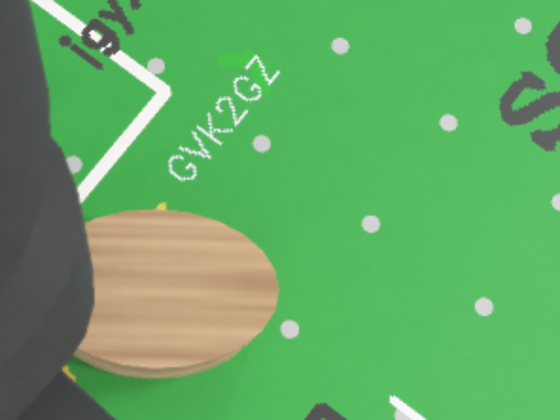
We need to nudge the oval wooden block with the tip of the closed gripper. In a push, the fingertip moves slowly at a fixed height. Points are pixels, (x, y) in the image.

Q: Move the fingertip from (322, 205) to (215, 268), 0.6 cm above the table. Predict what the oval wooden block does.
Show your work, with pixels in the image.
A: In the image, it goes mostly left.
The center of mass is at (153, 298). Projected to the push's height, it's at (153, 304).
The push's line passes through the center of mass.
Pushing left, through the center of mass, slides it with almost no turn.
Answer: It slides along with almost no turn.
